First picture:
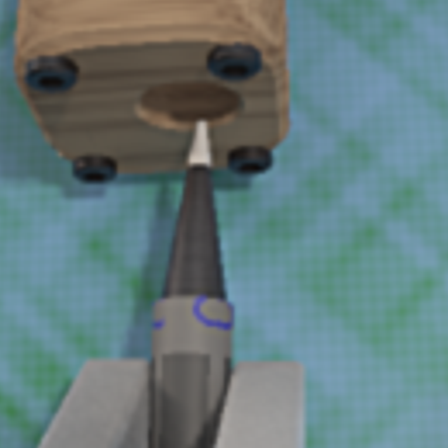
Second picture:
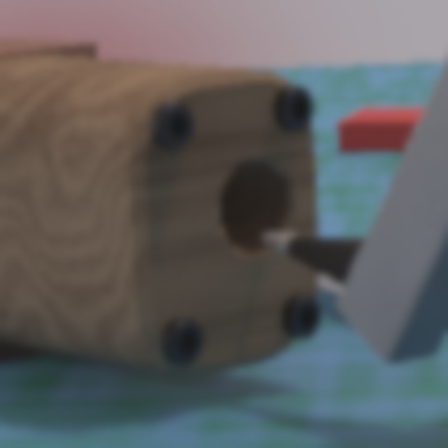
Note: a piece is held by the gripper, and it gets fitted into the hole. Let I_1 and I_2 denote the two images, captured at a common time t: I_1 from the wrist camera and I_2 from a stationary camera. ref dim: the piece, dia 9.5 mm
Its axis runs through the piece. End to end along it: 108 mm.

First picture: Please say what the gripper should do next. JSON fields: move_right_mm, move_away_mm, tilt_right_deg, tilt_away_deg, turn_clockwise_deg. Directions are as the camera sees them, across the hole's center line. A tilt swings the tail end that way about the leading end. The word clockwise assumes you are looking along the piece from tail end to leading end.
{"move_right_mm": -1.4, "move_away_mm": -4.1, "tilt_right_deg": 3, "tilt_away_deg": -5, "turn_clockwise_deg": 0}
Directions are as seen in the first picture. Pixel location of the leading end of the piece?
(201, 122)
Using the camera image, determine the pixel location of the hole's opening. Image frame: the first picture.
(189, 106)
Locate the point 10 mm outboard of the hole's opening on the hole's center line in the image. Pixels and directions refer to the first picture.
(189, 184)
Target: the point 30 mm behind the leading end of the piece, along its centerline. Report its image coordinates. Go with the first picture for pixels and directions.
(191, 367)
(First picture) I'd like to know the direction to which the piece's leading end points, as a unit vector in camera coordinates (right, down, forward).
[0.01, -0.99, 0.15]
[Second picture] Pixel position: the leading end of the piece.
(265, 239)
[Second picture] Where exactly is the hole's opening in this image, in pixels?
(257, 207)
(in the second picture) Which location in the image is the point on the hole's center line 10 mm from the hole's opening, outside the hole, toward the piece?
(310, 213)
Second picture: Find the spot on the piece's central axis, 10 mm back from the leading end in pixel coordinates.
(315, 252)
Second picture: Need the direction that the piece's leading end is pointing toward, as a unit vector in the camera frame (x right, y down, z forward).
[-0.60, -0.22, 0.77]
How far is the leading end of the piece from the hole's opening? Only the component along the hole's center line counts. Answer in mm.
0.2 mm
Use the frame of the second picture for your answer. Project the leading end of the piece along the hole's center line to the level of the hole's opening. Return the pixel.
(264, 238)
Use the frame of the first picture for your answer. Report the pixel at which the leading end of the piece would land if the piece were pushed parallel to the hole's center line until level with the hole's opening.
(201, 121)
